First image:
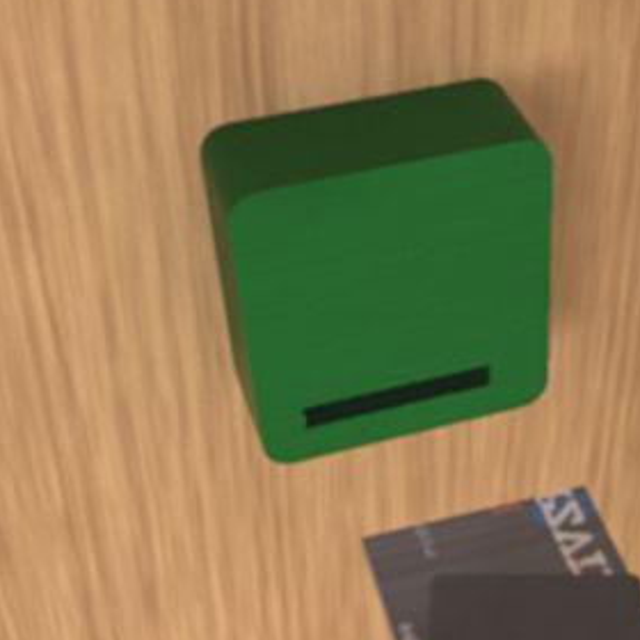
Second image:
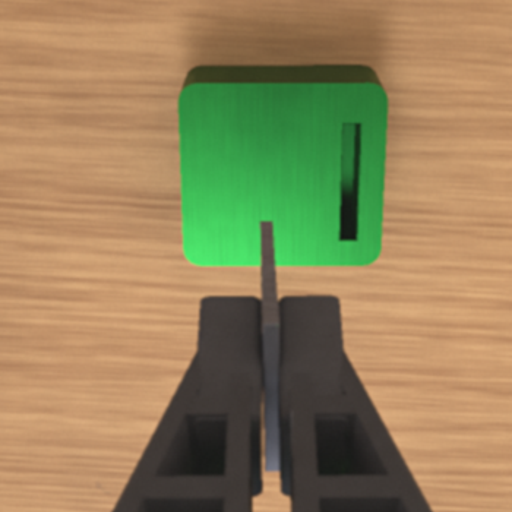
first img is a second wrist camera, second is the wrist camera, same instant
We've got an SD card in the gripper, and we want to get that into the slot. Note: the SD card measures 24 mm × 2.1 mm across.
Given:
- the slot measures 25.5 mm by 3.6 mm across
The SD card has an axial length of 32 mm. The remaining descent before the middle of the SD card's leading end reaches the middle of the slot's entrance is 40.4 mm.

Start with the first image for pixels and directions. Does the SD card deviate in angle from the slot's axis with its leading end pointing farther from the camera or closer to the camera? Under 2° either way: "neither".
neither
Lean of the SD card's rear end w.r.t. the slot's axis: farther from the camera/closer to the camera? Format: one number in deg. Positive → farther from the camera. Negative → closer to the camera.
0
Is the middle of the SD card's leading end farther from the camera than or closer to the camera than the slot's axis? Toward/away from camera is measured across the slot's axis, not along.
closer
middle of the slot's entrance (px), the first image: (399, 397)
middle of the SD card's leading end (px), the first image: (474, 516)
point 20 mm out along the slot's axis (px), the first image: (448, 497)
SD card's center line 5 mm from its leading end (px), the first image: (489, 550)
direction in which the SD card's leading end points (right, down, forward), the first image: [-0.31, -0.64, 0.70]
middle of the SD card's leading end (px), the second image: (267, 286)
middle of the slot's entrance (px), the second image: (350, 183)
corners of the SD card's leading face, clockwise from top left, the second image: (259, 220), (272, 220), (273, 347), (261, 347)
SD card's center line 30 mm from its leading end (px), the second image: (271, 392)
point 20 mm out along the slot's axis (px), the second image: (359, 220)
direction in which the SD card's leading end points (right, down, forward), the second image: [-0.01, -0.39, 0.92]
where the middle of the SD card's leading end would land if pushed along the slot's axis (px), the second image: (266, 199)
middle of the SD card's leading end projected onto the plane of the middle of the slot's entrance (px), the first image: (365, 297)
